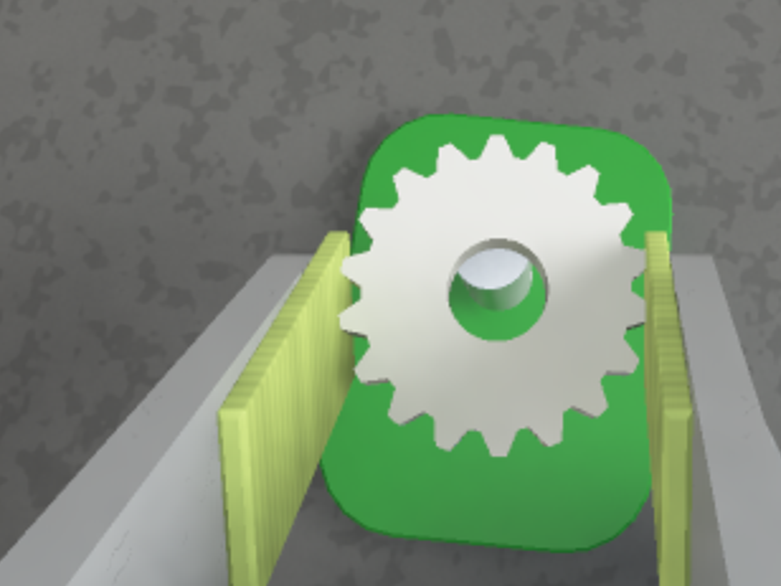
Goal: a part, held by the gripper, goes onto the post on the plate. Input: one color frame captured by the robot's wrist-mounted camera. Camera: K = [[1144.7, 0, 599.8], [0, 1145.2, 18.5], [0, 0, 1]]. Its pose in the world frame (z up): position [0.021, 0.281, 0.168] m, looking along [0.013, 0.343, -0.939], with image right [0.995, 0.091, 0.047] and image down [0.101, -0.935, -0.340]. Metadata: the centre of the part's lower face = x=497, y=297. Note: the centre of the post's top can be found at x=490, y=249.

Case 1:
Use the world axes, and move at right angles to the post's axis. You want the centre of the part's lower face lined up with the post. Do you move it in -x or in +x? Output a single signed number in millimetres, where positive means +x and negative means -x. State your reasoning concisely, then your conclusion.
Move right ≈ -1.4 mm, along [1.00, 0.09, 0.00]
Move down in the image ≈ -6.8 mm, along [0.09, -1.00, 0.00]
x: -1.4 × 1.0 + -6.8 × 0.09 = -2.0 mm
Answer: -2.0

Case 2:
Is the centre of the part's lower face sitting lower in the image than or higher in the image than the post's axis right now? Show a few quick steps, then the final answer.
Lower end at x=497, y=297, post at x=490, y=249
Gap along the axis ≈ 11.1 mm
Pushed straight on, it lands at x=500, y=307
Its miss has a component of 58.6 px down in the image
Scale that way ≈ 8.59 px/mm
Offset = 58.6 / 8.59 = 6.8 mm
Answer: lower

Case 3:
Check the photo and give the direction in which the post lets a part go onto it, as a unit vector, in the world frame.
[0.00, 0.00, -1.00]

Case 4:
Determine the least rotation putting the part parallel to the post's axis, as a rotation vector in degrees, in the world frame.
[0, -3, 0]

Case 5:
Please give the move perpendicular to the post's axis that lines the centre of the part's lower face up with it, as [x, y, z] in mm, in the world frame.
[-2.0, 6.7, 0.0]

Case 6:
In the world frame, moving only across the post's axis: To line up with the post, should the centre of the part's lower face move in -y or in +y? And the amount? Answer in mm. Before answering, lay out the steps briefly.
Move right ≈ -1.4 mm, along [1.00, 0.09, 0.00]
Move down in the image ≈ -6.8 mm, along [0.09, -1.00, 0.00]
y: -1.4 × 0.09 + -6.8 × -1.0 = 6.7 mm
Answer: +y, 6.7 mm

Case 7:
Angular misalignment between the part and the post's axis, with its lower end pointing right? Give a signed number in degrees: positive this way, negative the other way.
-3

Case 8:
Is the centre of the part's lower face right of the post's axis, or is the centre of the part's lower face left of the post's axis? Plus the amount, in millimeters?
right, 1.4 mm

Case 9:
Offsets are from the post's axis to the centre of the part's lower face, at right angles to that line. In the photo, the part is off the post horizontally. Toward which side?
The right side

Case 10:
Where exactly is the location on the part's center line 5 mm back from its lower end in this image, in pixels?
x=497, y=291

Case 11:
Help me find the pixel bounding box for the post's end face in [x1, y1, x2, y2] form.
[451, 210, 530, 288]

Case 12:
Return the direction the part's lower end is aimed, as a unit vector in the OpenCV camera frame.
[-0.09, 0.34, 0.94]

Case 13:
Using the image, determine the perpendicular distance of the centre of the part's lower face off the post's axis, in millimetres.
7.0 mm
